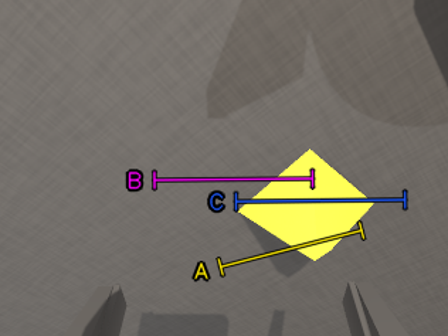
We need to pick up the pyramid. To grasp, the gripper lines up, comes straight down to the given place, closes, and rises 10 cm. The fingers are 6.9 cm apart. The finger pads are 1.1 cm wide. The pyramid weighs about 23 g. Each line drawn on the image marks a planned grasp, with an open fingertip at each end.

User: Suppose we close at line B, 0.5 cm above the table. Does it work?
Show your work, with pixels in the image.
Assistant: Open fingertips: (154, 180) and (312, 178)
Way in: a finger hits the pyramid at (316, 206).
Answer: No
